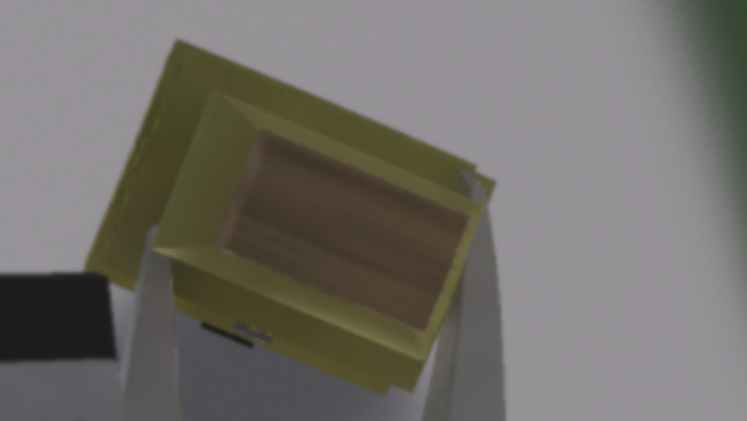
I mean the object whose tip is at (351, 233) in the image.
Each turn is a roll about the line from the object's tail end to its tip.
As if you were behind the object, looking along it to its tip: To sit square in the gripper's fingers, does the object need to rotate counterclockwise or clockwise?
clockwise
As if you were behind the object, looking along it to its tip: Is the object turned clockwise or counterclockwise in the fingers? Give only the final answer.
counterclockwise
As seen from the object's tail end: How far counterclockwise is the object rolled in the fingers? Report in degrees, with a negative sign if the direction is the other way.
+31
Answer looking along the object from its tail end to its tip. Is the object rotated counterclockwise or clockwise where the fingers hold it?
counterclockwise
